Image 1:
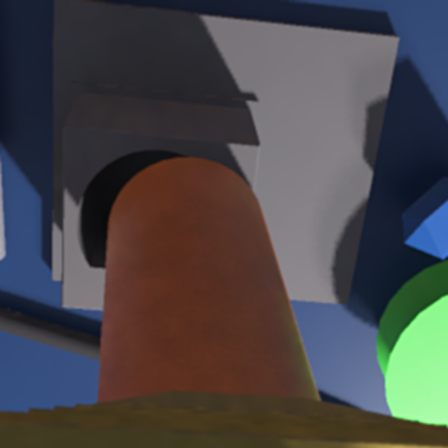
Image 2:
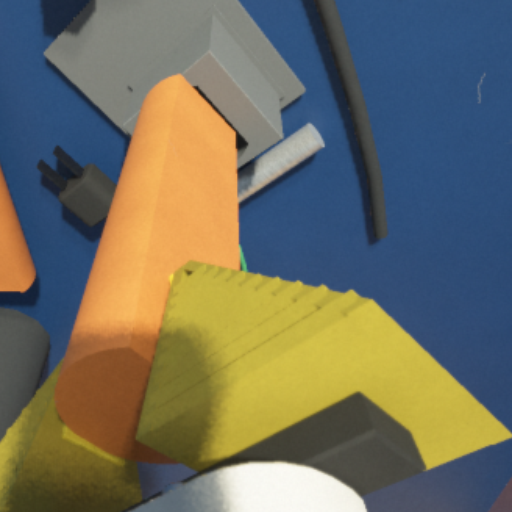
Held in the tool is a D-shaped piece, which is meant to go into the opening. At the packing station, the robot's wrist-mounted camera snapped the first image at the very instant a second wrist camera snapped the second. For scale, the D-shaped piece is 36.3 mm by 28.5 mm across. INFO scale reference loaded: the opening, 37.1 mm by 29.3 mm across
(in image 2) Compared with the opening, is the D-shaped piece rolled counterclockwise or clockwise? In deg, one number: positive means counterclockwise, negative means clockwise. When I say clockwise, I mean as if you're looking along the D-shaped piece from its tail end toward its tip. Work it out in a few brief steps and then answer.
Across its tip, its midline runs from (153, 87) to (219, 155)
Matched to the opening, that would run from (154, 86) to (218, 156)
So it's rolled about 2° counterclockwise
=> 2

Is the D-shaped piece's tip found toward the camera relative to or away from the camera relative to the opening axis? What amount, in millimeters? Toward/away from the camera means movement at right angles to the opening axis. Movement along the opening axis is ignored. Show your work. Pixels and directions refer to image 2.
Image 2: tip at (187, 123), opening at (201, 132)
Image 1: tip at (187, 234), opening at (156, 229)
Let g be the gap along the axis, d the offset away from image 2's camera, and s the offset to the right in image 2
s ≈ -5.5 mm
In image 2 it looks -3.0 mm out along the axis: 0.5 g + 0.87 d + 0.02 s = -3.0
In image 1 it looks 0.4 mm out along the axis: 0.34 g - 0.68 d + 0.66 s = 0.4
Solving: g = 2.4 mm, d = -4.7 mm
=> toward, 4.7 mm

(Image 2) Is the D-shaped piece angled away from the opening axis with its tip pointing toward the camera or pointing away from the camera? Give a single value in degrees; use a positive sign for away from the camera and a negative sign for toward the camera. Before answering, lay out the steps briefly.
Tip at (187, 123)
50 mm back along its center line: (178, 195)
If it were straight, that would be at (176, 206)
The difference has a component of 10.6 px toward the camera
At about 2.69 px/mm, that's 10.6 / 2.69 = 3.9 mm
Its tail end leans asin(3.9 / 50) = 4° that way, so its tip points away from the camera
=> 4

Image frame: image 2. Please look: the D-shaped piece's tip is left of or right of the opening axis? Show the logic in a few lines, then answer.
Tip at (187, 123), opening at (201, 132)
Gap along the axis ≈ 2.4 mm
Pushed straight in, it lands at (188, 119)
Its miss has a component of 14.5 px left
Scale that way ≈ 2.66 px/mm
Offset = 14.5 / 2.66 = 5.5 mm
=> left
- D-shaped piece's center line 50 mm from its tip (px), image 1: (200, 345)
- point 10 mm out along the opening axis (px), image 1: (155, 245)
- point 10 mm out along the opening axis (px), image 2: (200, 146)
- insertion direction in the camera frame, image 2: [0.12, -0.70, 0.70]
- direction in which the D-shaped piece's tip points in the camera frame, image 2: [0.12, -0.64, 0.76]
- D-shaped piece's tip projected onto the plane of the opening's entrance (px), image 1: (187, 231)
